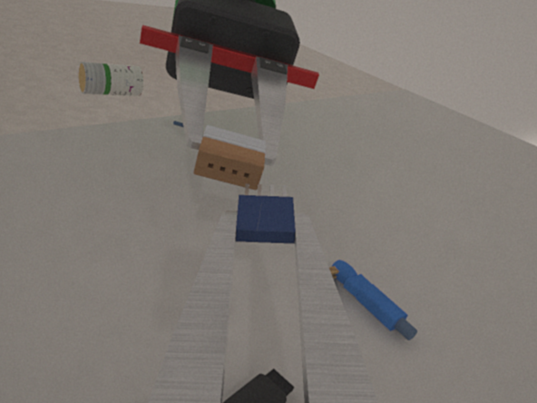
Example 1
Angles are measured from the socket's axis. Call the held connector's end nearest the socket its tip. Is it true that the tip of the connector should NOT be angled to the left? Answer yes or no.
yes
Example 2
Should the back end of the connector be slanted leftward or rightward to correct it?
It should be slanted leftward.
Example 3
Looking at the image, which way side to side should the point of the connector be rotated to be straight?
Right
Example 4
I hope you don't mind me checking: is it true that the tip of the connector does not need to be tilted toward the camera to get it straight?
Yes
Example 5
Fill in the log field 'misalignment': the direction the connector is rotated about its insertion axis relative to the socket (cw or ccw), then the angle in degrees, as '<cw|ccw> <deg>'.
ccw 14
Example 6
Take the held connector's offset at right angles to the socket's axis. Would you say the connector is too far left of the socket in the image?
No
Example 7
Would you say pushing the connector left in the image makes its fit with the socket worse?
No
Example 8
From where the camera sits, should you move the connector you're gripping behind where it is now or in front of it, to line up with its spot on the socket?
In front
